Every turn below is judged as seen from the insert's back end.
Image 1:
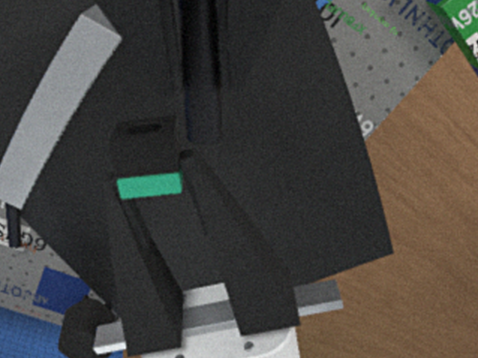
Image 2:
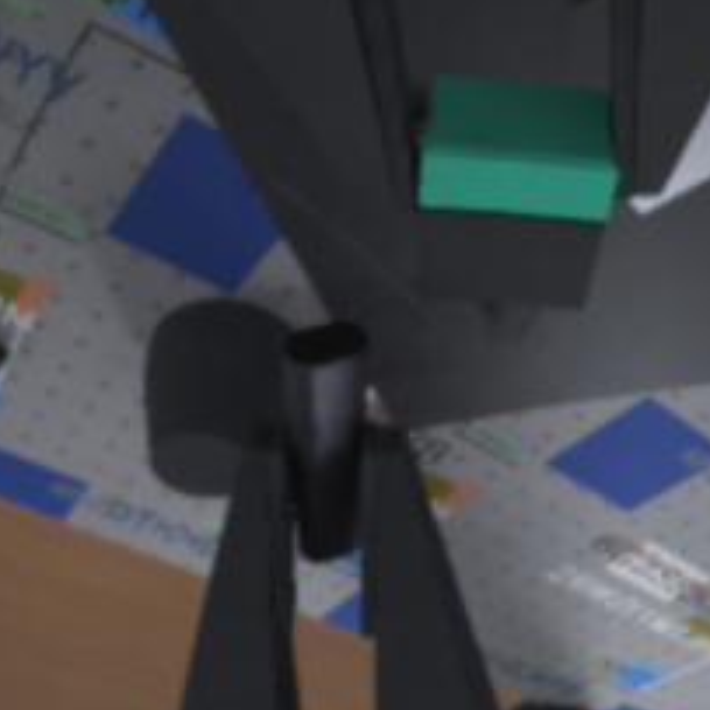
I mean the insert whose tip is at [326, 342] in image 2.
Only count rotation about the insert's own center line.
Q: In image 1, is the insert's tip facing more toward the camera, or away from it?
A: Away
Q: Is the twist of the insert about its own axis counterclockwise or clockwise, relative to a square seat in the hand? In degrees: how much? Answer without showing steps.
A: 22.2° clockwise
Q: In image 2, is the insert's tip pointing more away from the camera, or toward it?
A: Toward
